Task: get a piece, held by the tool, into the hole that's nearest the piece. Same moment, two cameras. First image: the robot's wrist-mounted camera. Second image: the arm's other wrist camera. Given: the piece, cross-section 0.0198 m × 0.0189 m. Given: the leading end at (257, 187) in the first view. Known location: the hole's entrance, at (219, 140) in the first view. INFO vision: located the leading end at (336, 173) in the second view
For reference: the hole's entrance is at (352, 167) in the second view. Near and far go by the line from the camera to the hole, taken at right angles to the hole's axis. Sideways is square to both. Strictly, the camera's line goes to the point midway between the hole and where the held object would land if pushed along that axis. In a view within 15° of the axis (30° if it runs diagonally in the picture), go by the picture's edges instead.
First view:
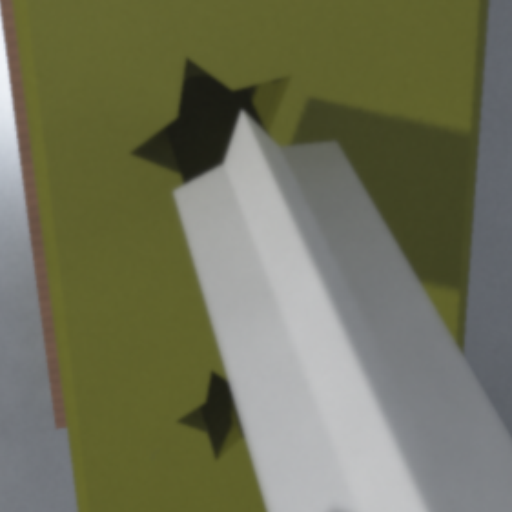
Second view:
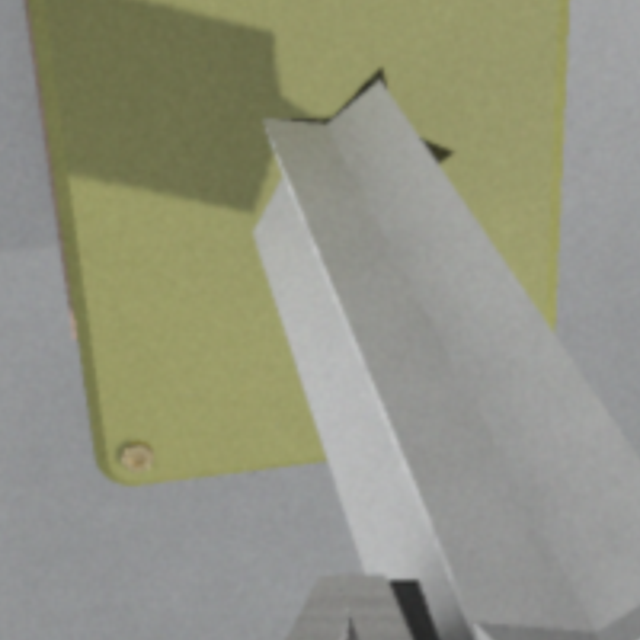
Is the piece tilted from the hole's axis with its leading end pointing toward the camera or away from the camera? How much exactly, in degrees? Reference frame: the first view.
toward, 1 deg
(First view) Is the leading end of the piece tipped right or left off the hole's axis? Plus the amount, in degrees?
right, 1 deg
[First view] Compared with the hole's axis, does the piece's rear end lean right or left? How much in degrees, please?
left, 1 deg
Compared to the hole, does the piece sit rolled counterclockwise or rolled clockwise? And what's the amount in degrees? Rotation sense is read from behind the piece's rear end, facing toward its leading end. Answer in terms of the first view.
clockwise, 8 deg
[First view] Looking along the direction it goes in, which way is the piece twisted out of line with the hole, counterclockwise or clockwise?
It's twisted 8° clockwise out of line.
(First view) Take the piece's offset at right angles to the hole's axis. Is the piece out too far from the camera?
Yes
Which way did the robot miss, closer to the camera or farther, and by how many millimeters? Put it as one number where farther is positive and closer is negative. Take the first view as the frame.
+4.0 mm
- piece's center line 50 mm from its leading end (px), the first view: (345, 395)
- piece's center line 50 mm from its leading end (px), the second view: (436, 372)
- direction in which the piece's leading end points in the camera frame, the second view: [0.00, -0.55, 0.84]
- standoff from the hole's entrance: 9.6 mm
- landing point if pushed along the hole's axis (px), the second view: (322, 143)
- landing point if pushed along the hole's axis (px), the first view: (244, 160)
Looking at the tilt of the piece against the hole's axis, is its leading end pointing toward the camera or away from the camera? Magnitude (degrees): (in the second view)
away, 1 deg
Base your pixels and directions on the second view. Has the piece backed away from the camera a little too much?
No
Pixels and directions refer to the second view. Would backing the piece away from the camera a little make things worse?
No
